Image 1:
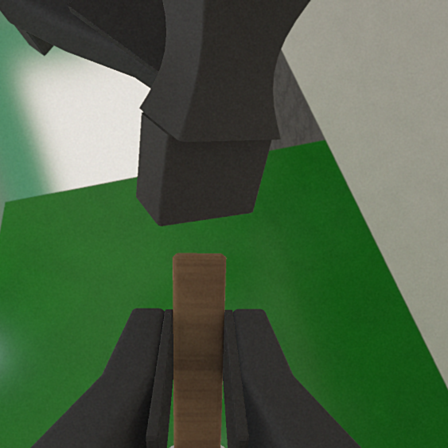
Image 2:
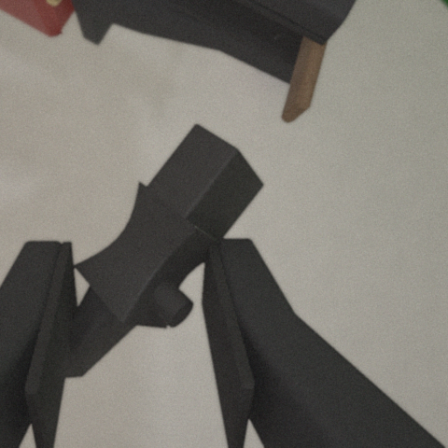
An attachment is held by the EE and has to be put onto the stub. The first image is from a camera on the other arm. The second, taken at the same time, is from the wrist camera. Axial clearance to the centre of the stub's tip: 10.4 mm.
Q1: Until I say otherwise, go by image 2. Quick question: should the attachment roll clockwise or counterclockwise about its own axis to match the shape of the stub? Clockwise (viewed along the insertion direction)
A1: Clockwise

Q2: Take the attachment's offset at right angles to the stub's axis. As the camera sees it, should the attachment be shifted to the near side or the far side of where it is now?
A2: the far side

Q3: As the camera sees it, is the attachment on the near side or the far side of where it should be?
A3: the near side

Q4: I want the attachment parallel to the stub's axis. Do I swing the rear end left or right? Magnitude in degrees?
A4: Right, 21°

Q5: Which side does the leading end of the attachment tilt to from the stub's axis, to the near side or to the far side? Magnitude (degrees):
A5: Near side, 5°
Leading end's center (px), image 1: (195, 205)
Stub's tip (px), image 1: (199, 254)
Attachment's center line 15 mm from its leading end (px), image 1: (211, 109)
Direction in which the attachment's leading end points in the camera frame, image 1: [-0.16, 0.83, 0.54]
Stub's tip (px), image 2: (293, 115)
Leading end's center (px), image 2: (232, 155)
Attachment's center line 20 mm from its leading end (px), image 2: (160, 247)
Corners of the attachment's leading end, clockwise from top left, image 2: (194, 121), (239, 148), (266, 185), (227, 160)
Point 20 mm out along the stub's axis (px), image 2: (263, 224)
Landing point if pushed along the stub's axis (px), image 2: (248, 100)
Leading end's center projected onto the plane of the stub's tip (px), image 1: (194, 267)
